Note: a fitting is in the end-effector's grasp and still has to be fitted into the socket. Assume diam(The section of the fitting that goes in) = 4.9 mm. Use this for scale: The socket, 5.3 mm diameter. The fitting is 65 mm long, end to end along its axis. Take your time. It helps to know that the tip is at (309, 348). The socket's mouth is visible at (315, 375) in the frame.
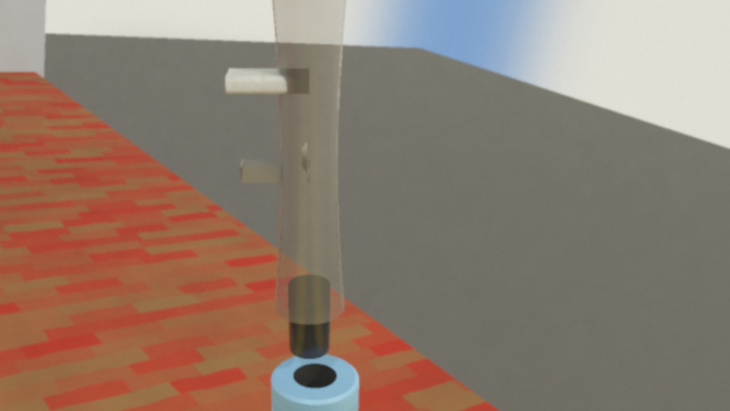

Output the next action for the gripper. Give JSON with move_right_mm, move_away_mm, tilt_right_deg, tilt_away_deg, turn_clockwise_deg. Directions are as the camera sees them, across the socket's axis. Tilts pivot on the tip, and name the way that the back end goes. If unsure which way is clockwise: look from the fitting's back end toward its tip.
{"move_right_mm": 0.7, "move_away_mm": -0.7, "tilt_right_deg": 0, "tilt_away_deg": 0, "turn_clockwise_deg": 0}
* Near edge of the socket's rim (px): (315, 388)
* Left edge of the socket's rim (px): (293, 375)
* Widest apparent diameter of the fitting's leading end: 40 px
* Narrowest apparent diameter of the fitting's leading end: 22 px
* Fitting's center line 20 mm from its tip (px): (309, 193)
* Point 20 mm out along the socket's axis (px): (315, 223)
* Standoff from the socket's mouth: 3.4 mm
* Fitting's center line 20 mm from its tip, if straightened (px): (309, 193)
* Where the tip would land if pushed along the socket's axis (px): (309, 372)
